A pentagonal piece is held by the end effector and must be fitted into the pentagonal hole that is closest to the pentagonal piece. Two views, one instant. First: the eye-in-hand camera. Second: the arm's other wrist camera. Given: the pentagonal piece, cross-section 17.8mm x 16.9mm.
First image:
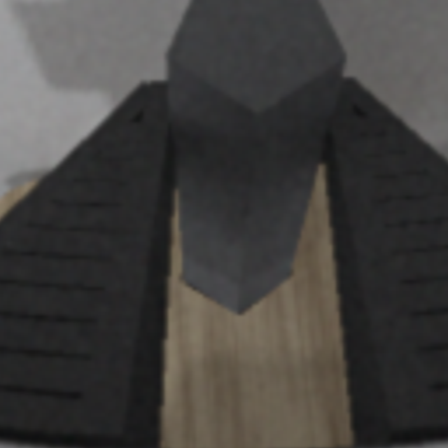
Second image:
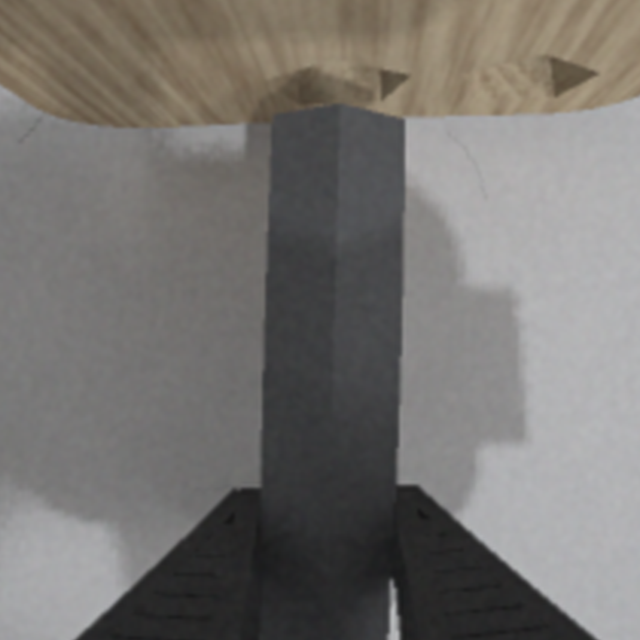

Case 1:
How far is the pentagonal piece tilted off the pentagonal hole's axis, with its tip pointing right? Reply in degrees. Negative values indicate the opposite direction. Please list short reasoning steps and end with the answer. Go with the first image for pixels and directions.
Tip at (235, 265)
50 mm back along its center line: (246, 142)
If it were straight, that would be at (224, 146)
The difference has a component of 22.5 px right
At about 8.18 px/mm, that's 22.5 / 8.18 = 2.8 mm
Its rear end leans asin(2.8 / 50) = 3° that way, so its tip points left
Final answer: -3
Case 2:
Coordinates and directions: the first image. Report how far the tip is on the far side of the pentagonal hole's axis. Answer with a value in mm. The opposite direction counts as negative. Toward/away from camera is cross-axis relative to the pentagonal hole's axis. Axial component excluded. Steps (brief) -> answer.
The first image: tip at (235, 265), pentagonal hole at (235, 261)
The second image: tip at (338, 122), pentagonal hole at (338, 85)
Let g be the gap along the axis, d the offset away from the first image's camera, and s the offset to the right in the first image
s ≈ 0.0 mm
In the first image it looks -0.9 mm out along the axis: 0.31 g + 0.95 d = -0.9
In the second image it looks 5.0 mm out along the axis: 0.95 g + 0.31 d + 0.01 s = 5.0
Solving: g = 6.2 mm, d = -3.0 mm
Final answer: -3.0
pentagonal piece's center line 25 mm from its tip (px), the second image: (333, 305)
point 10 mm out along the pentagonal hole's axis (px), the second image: (340, 153)
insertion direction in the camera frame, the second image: [-0.03, -0.99, 0.16]
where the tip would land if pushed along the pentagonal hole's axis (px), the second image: (337, 78)
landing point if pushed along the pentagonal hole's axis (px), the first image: (236, 275)
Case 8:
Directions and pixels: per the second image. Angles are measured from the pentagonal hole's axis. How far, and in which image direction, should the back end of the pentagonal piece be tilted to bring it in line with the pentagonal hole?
3° to the right
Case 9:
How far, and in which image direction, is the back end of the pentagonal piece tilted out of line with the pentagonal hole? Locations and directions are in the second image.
3° to the left
